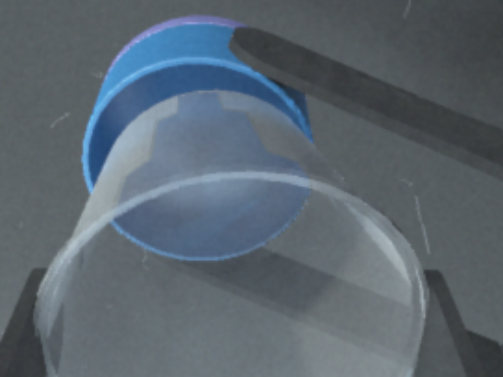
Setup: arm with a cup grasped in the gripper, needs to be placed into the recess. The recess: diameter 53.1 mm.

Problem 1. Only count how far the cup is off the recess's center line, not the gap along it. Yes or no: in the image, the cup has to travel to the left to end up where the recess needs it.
Yes
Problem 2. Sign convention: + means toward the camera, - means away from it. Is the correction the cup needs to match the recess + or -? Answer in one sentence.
The correction is +.
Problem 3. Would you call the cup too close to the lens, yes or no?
No
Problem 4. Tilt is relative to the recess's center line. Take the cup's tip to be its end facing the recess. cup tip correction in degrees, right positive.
6
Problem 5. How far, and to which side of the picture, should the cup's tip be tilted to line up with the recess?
6° to the right
